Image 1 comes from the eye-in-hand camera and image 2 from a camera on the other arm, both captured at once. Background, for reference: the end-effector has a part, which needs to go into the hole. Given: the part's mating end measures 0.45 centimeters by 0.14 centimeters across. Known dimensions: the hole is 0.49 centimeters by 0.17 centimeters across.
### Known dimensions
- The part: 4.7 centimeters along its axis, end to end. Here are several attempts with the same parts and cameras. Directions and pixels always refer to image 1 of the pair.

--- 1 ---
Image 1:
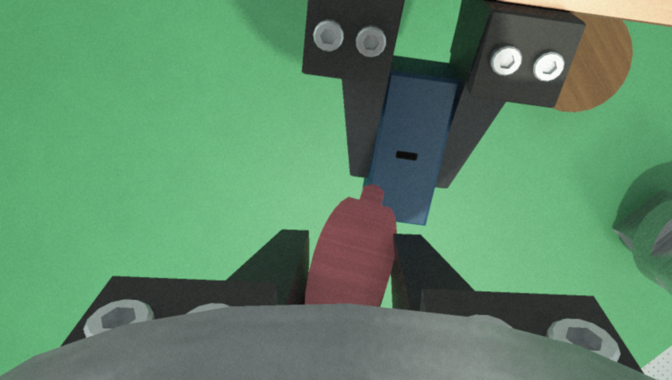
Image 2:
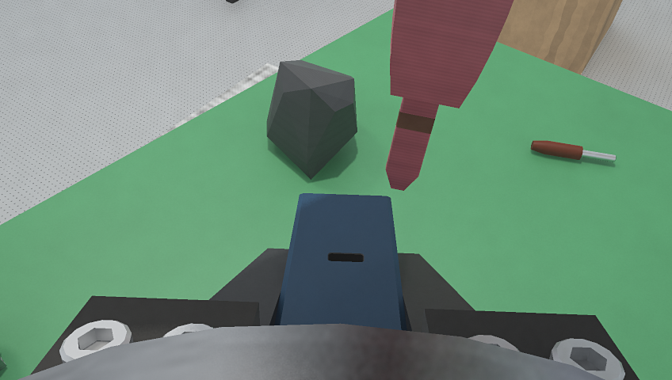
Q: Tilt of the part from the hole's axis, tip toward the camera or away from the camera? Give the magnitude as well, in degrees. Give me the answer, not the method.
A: Away, 1°

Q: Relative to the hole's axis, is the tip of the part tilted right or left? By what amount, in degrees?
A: Right, 8°

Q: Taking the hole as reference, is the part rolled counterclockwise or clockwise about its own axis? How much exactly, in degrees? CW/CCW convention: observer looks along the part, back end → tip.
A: Clockwise, 4°

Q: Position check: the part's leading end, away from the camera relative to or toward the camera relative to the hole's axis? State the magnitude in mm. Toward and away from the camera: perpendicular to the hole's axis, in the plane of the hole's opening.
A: Away, 2 mm
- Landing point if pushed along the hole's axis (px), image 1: [374, 169]

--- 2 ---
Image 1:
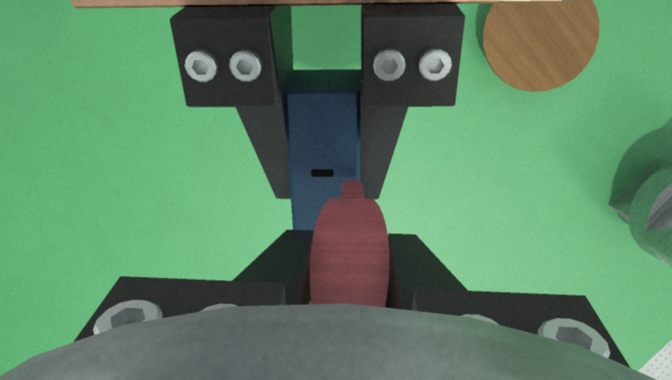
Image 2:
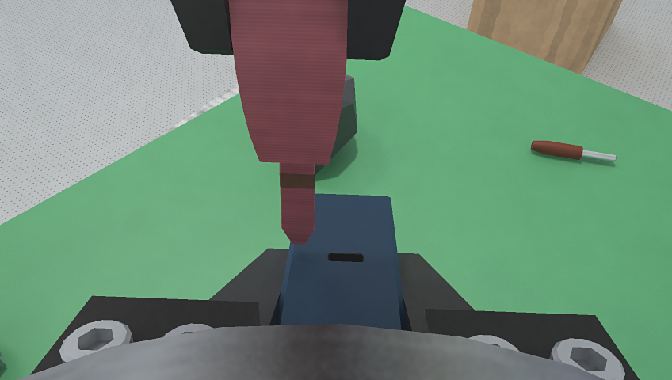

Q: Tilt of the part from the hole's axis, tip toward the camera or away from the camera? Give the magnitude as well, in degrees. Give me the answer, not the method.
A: Toward, 2°

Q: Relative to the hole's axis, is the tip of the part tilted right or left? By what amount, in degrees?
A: 0°

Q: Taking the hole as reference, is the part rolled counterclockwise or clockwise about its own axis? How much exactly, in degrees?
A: Clockwise, 1°

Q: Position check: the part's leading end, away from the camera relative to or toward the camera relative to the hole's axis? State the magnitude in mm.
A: 0 mm
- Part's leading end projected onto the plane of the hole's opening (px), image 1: [352, 177]

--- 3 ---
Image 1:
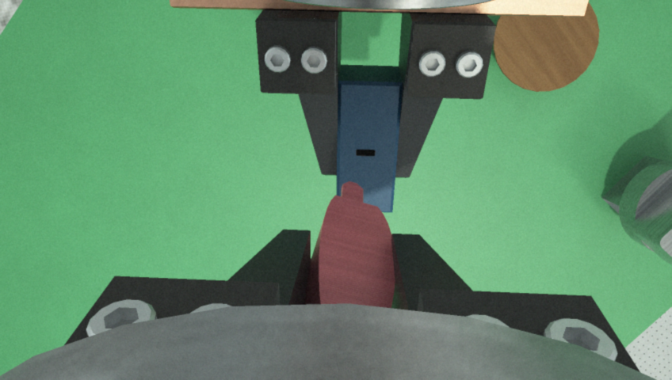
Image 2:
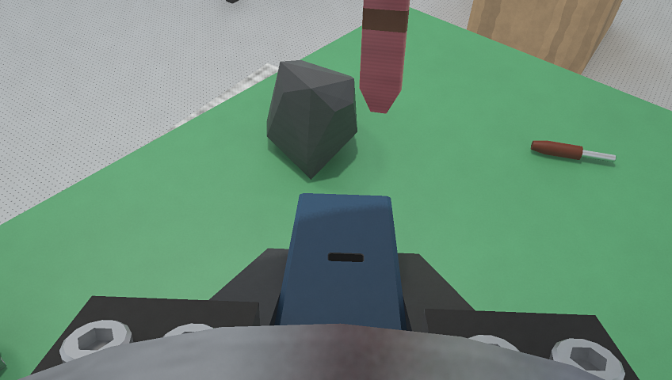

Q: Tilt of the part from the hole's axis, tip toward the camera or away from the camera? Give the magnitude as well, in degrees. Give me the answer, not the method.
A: 0°

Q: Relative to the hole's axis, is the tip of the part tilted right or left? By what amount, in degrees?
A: 0°

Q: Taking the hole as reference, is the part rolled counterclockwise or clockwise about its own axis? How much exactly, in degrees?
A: Clockwise, 15°

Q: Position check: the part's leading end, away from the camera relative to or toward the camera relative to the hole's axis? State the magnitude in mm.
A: Toward, 2 mm
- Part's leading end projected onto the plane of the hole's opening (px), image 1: [354, 144]

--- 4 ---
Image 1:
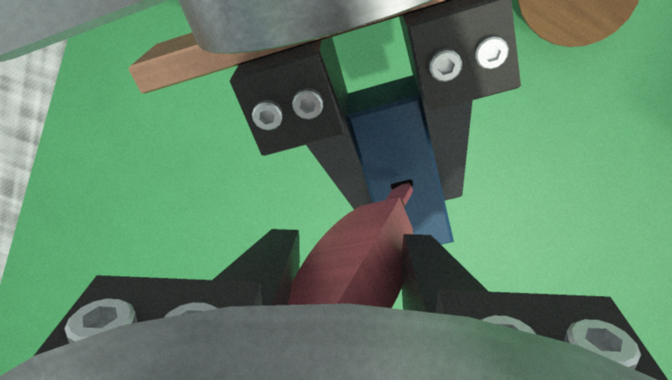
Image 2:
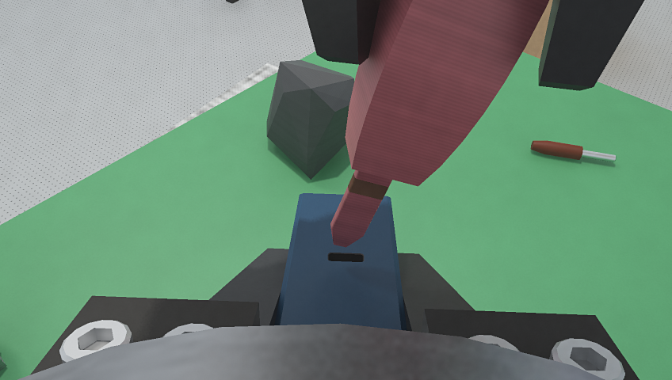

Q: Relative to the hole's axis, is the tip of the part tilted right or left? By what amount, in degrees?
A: Right, 19°

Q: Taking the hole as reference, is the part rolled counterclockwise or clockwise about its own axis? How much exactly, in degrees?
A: Counterclockwise, 8°

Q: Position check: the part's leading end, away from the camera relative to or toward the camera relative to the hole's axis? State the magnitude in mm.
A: Toward, 1 mm
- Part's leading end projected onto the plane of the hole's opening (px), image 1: [404, 178]

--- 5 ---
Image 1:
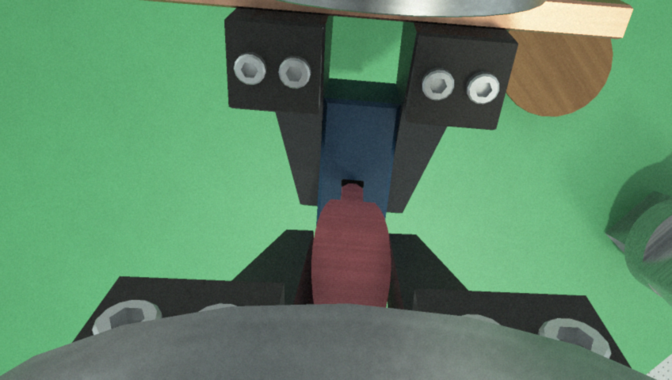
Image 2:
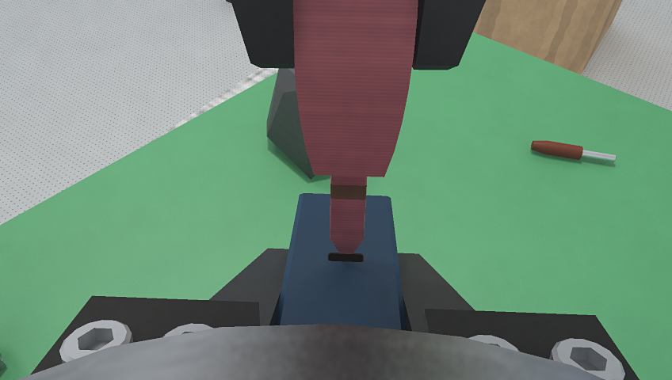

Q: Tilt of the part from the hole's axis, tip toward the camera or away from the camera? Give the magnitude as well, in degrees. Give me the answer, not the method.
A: 0°

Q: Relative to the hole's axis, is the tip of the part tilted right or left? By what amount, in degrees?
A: 0°

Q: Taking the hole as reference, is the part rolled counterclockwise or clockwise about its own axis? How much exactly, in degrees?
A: 0°

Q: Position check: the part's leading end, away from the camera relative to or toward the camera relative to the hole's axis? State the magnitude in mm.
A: 0 mm
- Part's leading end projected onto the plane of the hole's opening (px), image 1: [352, 183]
